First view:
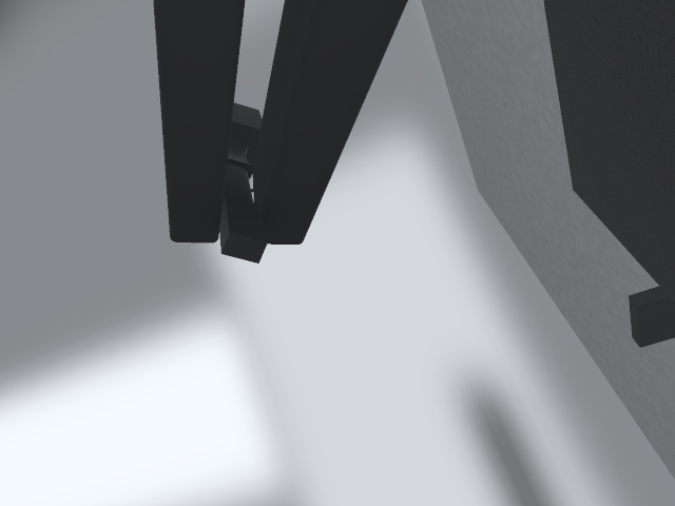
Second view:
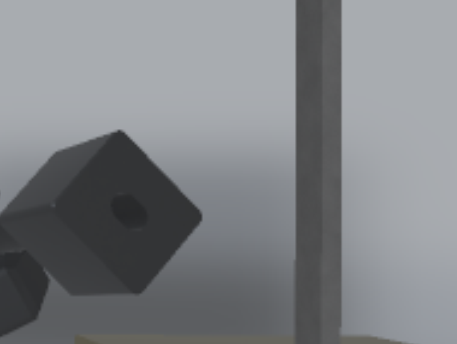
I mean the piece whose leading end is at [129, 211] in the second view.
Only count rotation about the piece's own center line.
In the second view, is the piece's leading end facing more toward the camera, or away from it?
toward
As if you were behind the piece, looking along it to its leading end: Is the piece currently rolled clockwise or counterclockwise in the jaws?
clockwise
